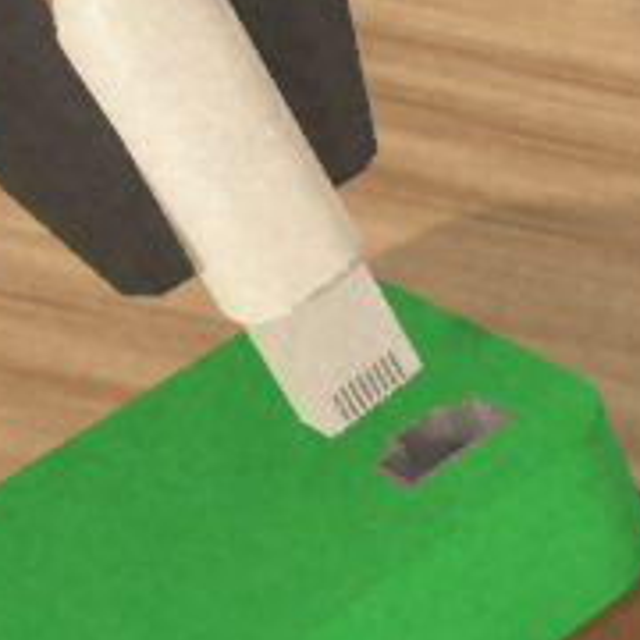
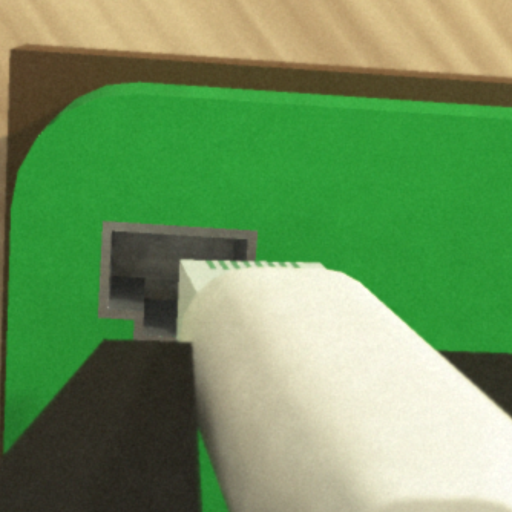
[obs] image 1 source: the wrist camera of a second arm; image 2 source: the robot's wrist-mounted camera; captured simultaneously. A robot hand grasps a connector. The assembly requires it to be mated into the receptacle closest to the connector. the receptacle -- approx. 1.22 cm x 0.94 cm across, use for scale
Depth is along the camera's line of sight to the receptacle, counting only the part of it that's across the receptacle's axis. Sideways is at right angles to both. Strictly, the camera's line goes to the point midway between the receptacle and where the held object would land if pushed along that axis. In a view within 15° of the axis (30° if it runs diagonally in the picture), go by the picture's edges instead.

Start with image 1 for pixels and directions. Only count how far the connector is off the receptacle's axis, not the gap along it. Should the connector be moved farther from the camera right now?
Yes
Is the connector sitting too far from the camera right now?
No
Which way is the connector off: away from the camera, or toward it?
toward
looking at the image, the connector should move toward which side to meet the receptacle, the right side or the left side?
the right side
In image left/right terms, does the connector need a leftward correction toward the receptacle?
No
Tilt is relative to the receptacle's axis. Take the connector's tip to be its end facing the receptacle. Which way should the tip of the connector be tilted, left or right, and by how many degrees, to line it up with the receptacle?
Left, 4.5 degrees
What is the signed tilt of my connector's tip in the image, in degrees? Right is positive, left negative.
4.5°
